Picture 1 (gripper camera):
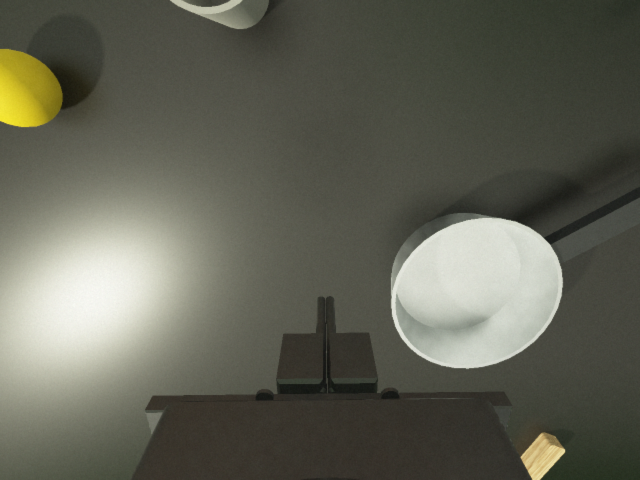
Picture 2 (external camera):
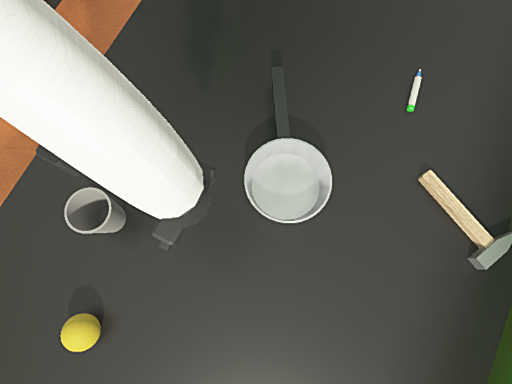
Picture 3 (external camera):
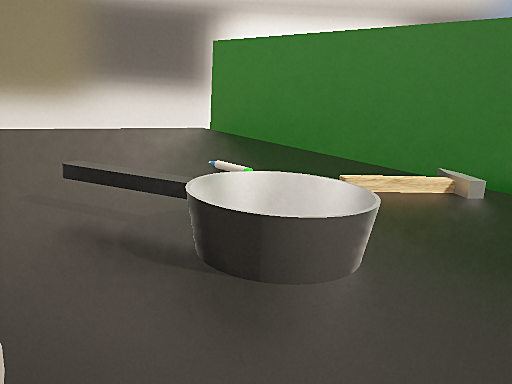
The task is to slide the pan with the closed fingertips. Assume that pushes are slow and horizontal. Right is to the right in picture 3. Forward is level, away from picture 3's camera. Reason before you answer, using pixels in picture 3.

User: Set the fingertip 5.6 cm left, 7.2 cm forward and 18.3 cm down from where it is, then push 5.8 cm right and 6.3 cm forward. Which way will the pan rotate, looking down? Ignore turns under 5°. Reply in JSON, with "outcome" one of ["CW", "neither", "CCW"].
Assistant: Center of mass: (267, 225)
Path: (217, 270) to (300, 241)
Looking along the push, its line passes 3.5 cm right of the center of mass.
Pushing on the right turns it counterclockwise.
Answer: {"outcome": "CCW"}
